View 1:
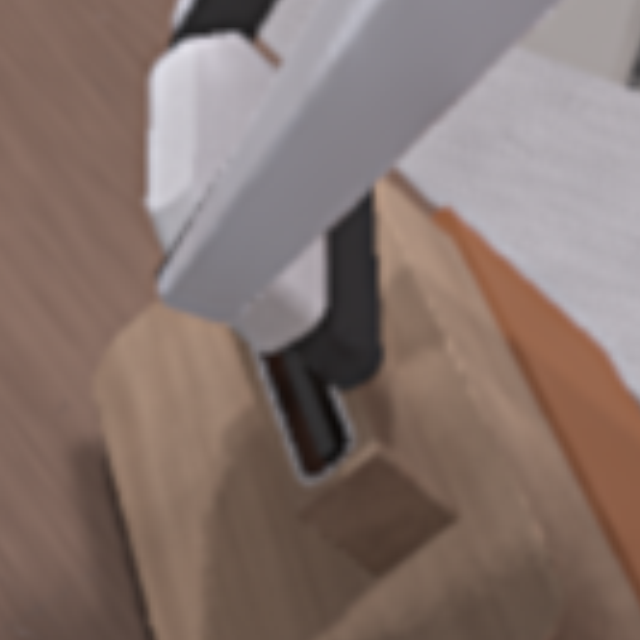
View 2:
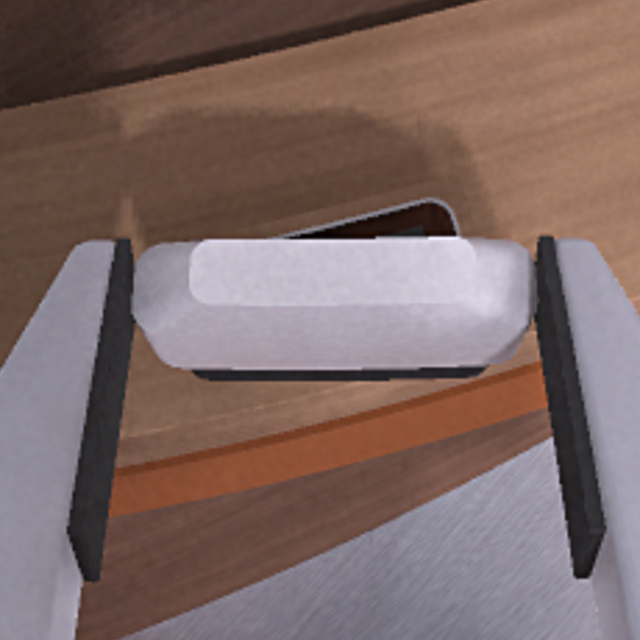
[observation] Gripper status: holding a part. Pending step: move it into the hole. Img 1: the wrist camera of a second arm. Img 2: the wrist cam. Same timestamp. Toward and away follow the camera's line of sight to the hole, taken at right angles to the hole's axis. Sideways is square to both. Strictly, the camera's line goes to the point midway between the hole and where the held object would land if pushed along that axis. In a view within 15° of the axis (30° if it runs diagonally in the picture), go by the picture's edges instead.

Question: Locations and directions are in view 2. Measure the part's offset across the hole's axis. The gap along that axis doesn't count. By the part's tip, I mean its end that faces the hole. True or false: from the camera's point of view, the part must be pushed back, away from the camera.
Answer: True
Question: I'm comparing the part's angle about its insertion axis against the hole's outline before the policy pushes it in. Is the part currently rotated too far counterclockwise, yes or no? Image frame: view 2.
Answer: No.
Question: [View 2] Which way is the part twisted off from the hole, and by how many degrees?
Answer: Clockwise, 15°
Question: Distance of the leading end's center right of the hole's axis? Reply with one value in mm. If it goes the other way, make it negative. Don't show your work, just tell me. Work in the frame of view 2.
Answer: 1.8
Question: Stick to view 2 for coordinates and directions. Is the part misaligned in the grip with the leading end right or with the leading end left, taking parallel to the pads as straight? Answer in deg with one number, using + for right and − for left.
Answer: 1
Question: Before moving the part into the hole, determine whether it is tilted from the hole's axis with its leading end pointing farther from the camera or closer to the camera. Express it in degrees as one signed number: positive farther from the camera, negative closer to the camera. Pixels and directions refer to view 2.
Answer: 0
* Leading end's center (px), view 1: [357, 282]
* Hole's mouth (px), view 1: [298, 383]
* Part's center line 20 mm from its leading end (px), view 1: [242, 183]
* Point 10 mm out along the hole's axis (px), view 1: [243, 337]
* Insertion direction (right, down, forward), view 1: [0.75, 0.50, 0.44]
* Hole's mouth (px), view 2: [318, 258]
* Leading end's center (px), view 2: [338, 353]
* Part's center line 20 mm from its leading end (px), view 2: [335, 306]
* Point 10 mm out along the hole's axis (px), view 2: [316, 231]
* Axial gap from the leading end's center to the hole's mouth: 6.5 mm
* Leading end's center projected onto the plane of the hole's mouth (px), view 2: [339, 366]
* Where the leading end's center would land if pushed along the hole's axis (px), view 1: [392, 313]
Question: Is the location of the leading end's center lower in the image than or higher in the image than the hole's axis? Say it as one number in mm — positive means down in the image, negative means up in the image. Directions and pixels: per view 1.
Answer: -13.0
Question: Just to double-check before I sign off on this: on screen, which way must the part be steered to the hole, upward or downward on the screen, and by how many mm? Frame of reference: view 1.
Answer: Downward, 13.0 mm
